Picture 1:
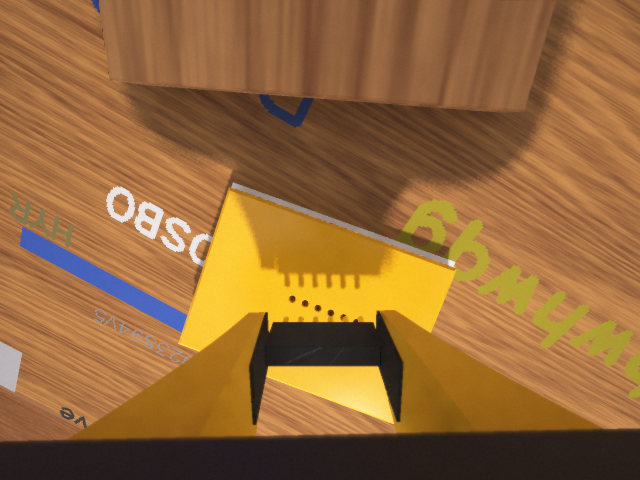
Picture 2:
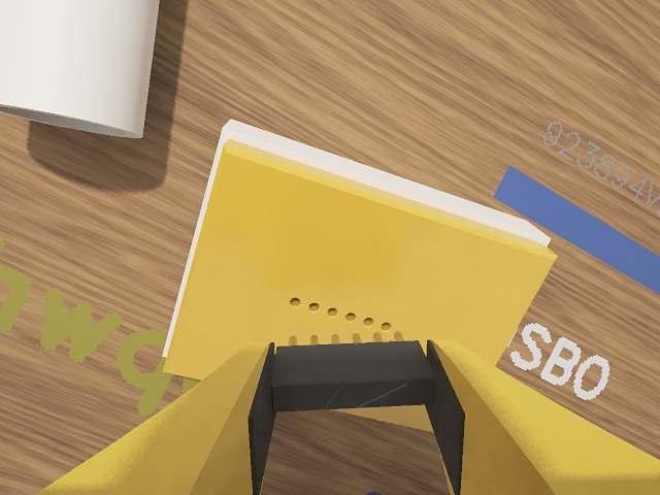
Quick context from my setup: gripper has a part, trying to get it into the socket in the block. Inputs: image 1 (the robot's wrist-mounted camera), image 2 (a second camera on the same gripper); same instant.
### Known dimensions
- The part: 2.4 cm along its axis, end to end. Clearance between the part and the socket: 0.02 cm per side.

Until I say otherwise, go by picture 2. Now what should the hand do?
Swing the part's tail end 7° away from the camera, pivoting on its leading end. Roll it 20° clockwise, as seen from its tail end. Then push it straight in.
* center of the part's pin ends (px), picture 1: (323, 318)
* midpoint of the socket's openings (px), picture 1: (324, 310)
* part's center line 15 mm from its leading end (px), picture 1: (322, 340)
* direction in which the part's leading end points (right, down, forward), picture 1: [0.03, -0.20, 0.98]
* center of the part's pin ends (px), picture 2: (345, 337)
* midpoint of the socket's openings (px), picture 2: (341, 315)
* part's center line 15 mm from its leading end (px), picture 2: (350, 370)
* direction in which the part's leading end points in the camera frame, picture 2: [-0.06, -0.27, 0.96]
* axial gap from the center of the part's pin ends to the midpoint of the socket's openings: 10.2 mm
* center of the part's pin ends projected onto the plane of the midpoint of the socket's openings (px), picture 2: (341, 315)
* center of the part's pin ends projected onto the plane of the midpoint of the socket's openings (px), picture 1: (324, 310)
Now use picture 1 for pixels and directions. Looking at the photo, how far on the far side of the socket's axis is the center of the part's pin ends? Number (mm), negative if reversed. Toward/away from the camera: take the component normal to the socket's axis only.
0.0
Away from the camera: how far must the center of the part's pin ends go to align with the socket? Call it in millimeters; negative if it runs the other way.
0.0
